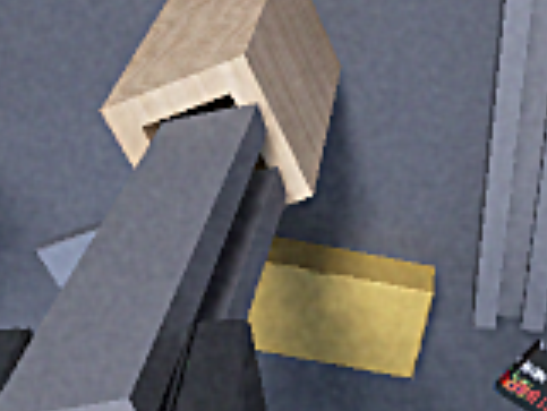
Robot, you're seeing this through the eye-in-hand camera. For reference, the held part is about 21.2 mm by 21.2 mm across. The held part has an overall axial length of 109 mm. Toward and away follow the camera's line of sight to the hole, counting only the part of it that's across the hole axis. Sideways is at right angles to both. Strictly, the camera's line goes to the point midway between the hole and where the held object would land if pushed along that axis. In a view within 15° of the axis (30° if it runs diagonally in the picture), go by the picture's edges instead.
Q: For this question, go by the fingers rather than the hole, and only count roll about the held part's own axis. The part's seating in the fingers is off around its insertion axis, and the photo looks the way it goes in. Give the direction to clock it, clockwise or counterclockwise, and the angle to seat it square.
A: clockwise, 9°
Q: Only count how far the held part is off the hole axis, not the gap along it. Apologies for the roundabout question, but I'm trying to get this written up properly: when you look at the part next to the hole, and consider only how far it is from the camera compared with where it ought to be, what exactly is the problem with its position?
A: It's too close to the camera
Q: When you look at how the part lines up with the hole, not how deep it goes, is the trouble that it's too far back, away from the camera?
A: No
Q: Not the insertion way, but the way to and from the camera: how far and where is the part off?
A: 2.9 mm too close to the camera
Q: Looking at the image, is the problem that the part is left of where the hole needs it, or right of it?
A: It's right of it.
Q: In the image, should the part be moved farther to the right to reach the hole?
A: No
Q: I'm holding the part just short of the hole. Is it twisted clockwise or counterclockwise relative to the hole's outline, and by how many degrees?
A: Clockwise, 9 degrees.
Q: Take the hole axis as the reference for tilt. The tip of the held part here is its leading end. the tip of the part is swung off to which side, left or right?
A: right
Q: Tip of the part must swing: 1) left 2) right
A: 1
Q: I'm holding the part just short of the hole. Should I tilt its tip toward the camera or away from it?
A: Toward the camera.
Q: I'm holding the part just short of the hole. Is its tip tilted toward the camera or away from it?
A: Away from the camera.
